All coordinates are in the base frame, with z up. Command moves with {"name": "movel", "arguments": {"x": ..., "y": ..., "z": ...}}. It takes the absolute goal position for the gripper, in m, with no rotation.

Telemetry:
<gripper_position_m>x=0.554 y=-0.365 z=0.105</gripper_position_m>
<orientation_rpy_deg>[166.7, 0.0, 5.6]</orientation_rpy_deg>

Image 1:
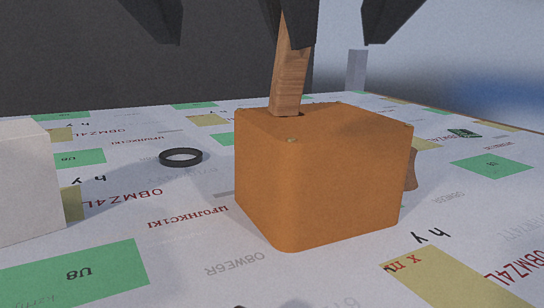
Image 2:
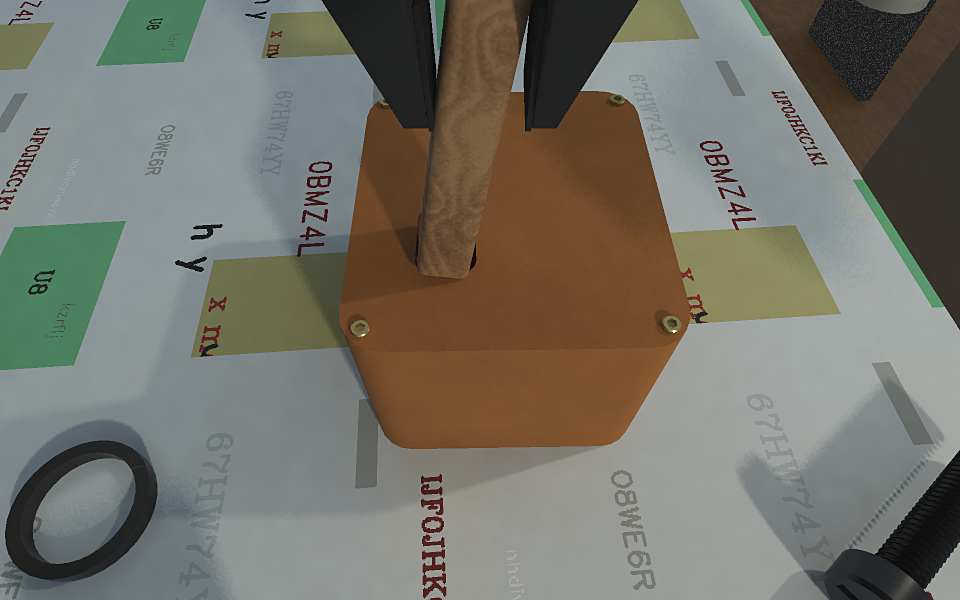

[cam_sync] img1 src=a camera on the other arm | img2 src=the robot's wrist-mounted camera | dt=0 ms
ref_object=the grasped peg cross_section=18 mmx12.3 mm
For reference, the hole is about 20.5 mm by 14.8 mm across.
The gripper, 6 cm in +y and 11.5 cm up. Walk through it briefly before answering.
Now at x=0.554 y=-0.365 z=0.105
Move by x=0.000 y=0.060 z=0.115
x: 0.554 + 0.000 = 0.554
y: -0.365 + 0.060 = -0.305
z: 0.105 + 0.115 = 0.220
Answer: {"name": "movel", "arguments": {"x": 0.554, "y": -0.305, "z": 0.220}}
